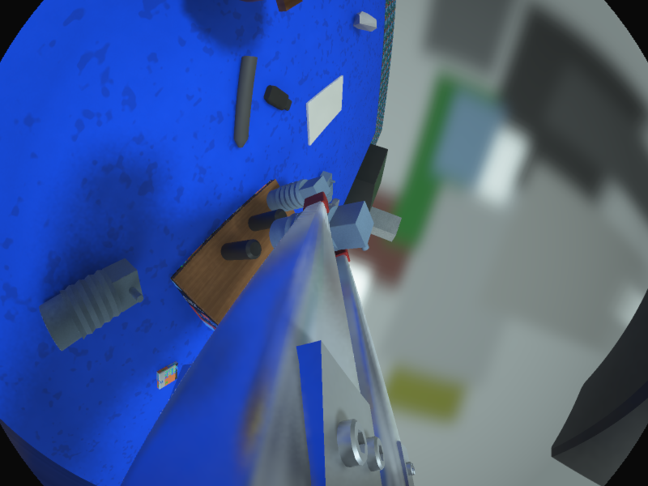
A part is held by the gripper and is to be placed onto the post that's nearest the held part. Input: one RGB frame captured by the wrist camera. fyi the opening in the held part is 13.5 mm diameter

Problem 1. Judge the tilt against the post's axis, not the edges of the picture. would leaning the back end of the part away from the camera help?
no

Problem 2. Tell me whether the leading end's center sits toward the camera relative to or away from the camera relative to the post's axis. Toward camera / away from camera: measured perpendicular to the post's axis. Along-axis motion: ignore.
Away

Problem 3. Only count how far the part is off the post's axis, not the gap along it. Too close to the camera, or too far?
Too far.

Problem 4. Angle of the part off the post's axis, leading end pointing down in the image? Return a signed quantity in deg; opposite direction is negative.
1

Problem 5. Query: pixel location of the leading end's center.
(281, 236)

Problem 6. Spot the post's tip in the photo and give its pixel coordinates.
(255, 249)

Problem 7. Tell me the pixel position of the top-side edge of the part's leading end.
(279, 218)

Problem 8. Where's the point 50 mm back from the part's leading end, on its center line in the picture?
(355, 224)

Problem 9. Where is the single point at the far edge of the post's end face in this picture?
(260, 248)

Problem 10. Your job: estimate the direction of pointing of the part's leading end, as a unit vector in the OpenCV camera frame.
[-0.84, 0.10, 0.54]

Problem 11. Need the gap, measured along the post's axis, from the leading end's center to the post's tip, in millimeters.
18.4 mm

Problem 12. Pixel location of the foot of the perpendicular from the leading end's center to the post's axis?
(274, 247)

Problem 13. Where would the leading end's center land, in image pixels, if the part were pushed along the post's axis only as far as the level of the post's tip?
(262, 238)
